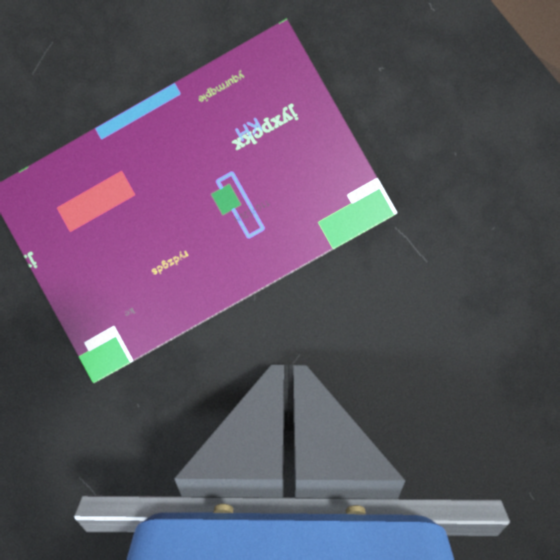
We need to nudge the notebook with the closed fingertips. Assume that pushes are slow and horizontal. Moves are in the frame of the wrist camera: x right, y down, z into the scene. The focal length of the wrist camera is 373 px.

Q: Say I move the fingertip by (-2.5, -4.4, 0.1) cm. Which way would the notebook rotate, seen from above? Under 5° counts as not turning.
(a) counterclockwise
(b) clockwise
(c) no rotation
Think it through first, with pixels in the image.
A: The push goes from (288, 374) to (223, 259).
In the image, it goes mostly up.
The center of mass is at (193, 204).
The push's line passes through the center of mass.
Pushing up, through the center of mass, slides it with almost no turn.
Answer: c

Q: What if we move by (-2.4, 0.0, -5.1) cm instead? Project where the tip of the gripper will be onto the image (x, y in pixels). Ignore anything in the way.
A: (194, 427)

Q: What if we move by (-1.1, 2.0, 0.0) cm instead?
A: (261, 426)

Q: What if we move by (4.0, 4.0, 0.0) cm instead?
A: (393, 479)
